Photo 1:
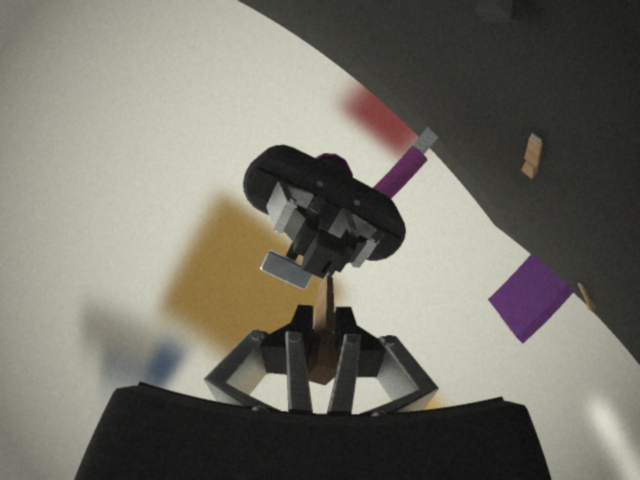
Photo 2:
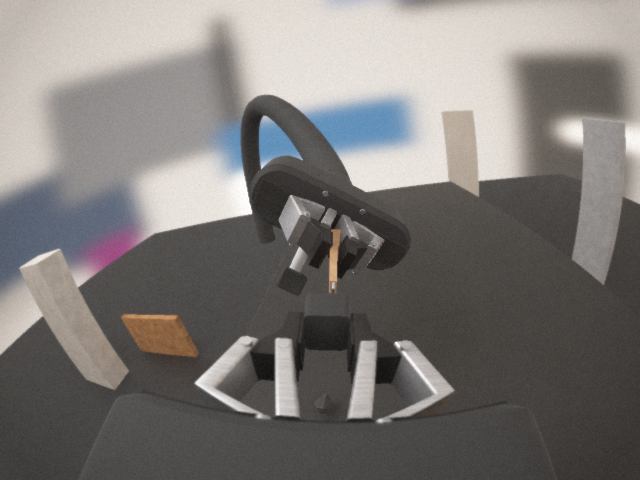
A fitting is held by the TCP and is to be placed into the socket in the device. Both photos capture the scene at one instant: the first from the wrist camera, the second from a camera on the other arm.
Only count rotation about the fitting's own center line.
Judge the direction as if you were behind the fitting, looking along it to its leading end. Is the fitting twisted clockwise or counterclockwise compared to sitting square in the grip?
Clockwise
